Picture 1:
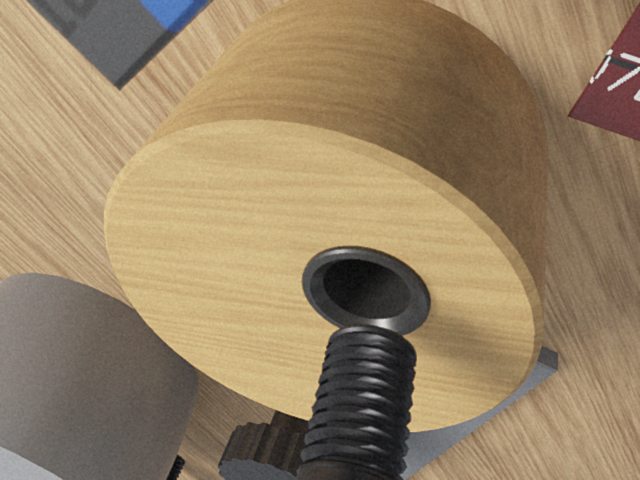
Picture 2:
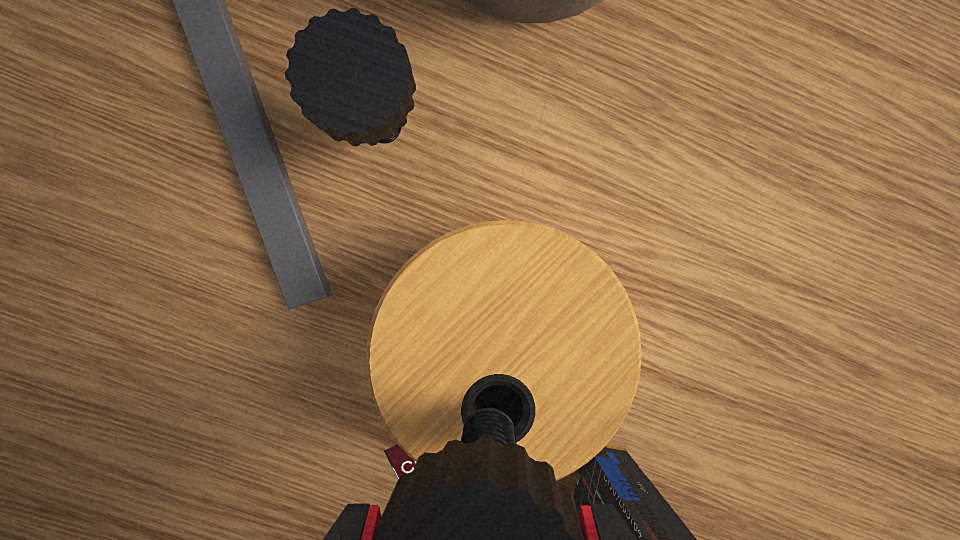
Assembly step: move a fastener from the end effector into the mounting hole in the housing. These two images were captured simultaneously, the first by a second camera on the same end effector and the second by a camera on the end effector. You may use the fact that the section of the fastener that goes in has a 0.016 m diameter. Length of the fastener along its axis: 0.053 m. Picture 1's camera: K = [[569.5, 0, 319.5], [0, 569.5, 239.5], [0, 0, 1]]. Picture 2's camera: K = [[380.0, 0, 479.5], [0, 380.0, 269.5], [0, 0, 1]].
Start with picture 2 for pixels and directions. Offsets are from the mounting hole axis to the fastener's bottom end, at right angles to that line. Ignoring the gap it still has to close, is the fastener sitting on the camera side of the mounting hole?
No

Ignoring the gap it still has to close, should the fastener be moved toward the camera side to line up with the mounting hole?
Yes

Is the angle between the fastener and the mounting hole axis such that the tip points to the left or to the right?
Right

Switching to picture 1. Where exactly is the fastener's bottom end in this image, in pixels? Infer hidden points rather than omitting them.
[372, 348]

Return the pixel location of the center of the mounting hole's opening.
[363, 298]

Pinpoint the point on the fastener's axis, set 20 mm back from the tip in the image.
[352, 463]

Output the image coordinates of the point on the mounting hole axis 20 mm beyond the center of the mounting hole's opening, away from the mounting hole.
[334, 391]

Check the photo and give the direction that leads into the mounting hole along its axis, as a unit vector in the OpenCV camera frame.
[0.29, -0.68, 0.68]

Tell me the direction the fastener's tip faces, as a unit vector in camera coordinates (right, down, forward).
[0.20, -0.73, 0.65]

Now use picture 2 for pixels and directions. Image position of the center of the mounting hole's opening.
[498, 412]

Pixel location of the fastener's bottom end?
[489, 432]

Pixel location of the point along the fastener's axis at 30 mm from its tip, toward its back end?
[484, 499]

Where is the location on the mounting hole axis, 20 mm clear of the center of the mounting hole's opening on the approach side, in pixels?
[505, 444]

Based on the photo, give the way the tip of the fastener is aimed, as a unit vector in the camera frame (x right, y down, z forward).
[0.06, -0.07, 1.00]

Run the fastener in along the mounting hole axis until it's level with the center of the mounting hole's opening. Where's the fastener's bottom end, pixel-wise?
[487, 417]

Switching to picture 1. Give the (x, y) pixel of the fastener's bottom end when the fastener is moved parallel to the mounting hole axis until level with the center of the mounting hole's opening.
[383, 306]
